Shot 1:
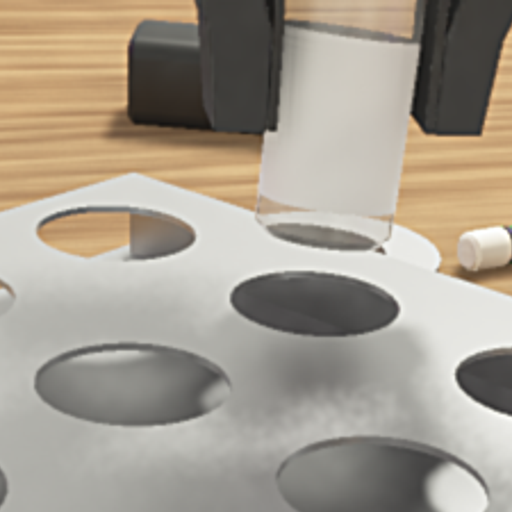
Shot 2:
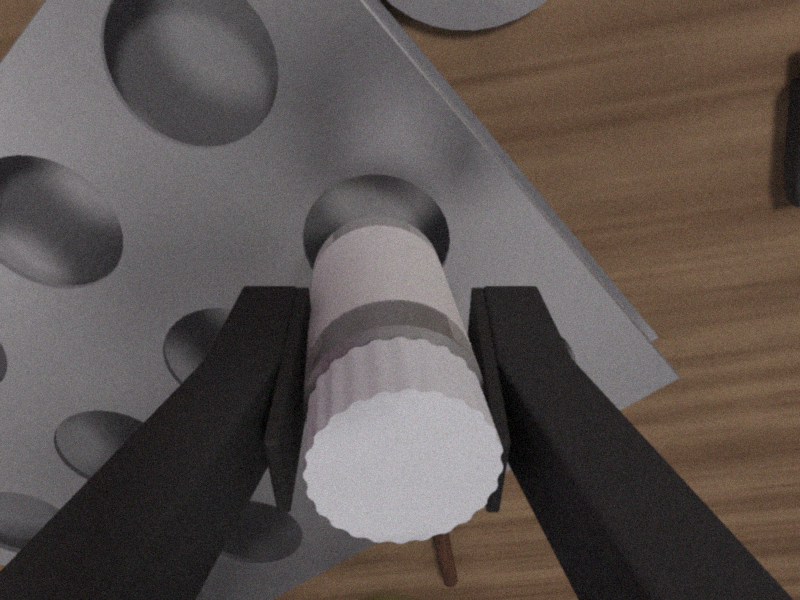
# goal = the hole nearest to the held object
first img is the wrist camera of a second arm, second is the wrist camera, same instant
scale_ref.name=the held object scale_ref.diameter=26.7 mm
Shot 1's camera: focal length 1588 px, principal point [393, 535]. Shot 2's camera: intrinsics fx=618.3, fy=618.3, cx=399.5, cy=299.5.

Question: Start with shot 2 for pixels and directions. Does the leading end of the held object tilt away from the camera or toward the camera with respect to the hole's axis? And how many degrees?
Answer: away, 7.9 deg
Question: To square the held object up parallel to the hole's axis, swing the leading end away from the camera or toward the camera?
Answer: toward
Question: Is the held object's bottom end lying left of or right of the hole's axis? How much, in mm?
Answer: right, 0.5 mm
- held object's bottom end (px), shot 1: [322, 237]
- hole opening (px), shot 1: [315, 302]
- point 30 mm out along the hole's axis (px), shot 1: [325, 154]
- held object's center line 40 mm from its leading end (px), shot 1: [350, 24]
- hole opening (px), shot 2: [376, 243]
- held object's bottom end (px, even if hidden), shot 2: [376, 272]
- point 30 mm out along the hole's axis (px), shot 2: [371, 320]
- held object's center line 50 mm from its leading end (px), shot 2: [397, 420]
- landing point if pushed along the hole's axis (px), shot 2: [378, 241]
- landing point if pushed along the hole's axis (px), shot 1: [317, 301]
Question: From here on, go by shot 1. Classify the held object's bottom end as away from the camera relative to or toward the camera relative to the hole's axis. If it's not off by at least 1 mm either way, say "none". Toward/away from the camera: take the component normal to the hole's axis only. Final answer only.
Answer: none
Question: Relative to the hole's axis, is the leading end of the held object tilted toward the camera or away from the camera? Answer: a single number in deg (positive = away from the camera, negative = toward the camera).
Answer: -8.5
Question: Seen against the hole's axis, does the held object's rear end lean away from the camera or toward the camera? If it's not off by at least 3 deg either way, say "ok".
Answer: away
